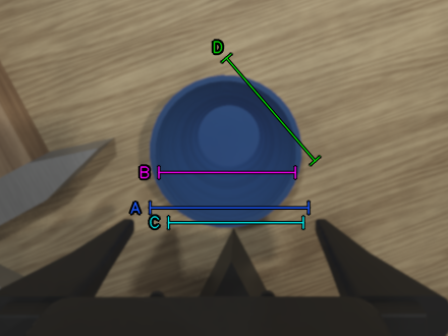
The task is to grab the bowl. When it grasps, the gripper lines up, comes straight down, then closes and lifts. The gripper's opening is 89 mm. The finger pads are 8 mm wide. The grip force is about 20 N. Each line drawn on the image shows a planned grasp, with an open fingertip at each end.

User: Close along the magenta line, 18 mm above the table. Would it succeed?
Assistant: Yes.
